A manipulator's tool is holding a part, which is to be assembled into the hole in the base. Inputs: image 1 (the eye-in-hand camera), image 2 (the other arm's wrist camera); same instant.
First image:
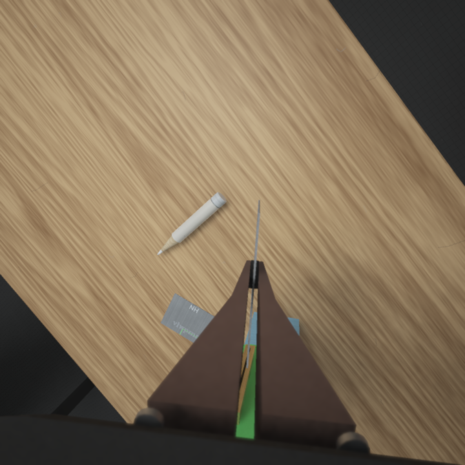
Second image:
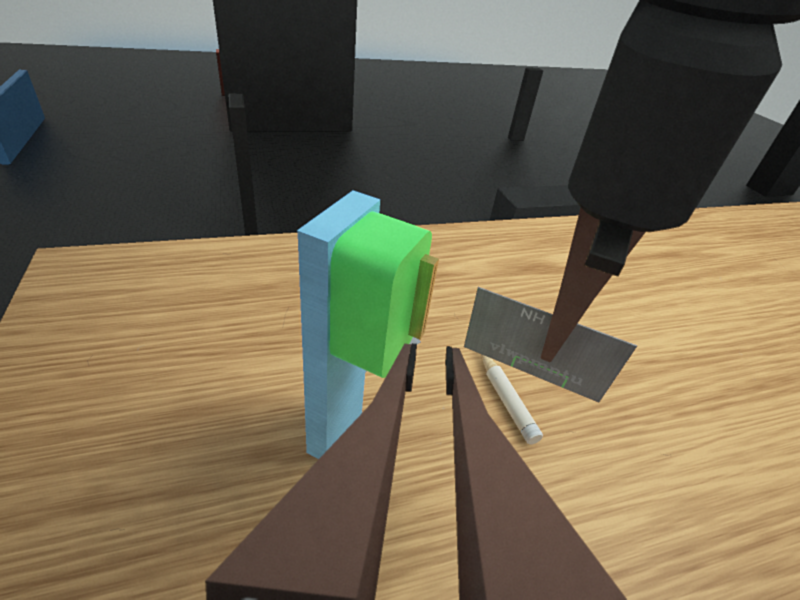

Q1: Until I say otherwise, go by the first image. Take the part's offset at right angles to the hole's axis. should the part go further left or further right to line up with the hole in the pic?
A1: further left

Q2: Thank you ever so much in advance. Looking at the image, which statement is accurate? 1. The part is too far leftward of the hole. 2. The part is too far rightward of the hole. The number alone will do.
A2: 2

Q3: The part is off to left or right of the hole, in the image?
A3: Right

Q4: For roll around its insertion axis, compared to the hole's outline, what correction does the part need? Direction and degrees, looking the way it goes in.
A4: Clockwise 8°

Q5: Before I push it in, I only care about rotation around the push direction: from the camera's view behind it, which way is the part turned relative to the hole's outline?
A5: Counterclockwise

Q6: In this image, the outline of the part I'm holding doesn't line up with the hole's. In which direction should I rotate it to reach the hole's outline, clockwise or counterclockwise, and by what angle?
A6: Clockwise, 8°.
